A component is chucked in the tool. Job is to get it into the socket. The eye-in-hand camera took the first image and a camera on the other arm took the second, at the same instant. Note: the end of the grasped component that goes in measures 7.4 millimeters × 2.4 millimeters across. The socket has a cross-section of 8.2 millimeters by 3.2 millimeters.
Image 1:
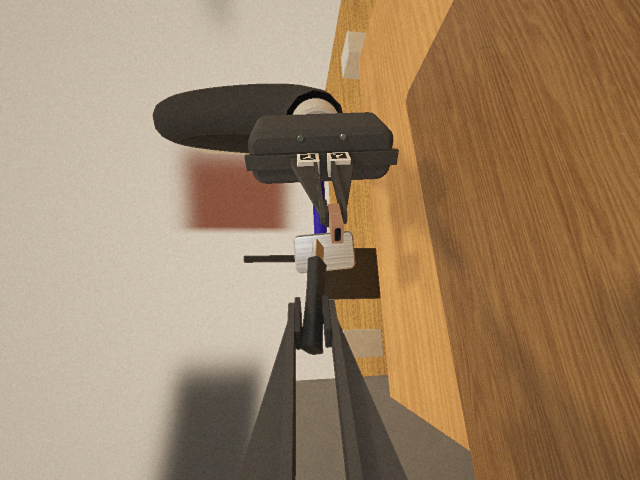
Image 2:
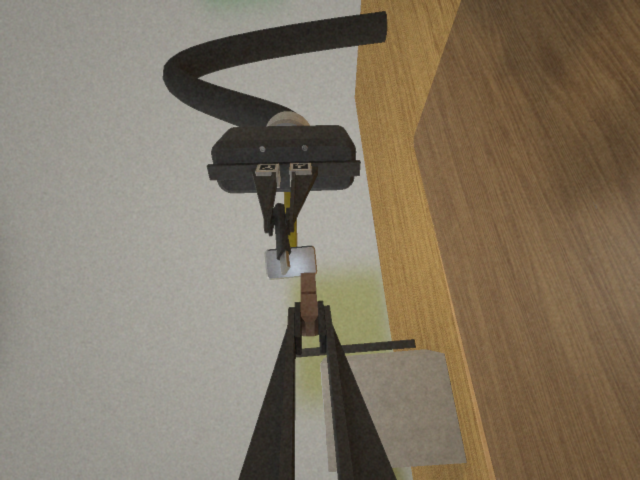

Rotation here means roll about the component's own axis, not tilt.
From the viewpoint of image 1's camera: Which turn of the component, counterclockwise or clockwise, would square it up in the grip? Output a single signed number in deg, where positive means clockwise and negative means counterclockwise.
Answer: +28
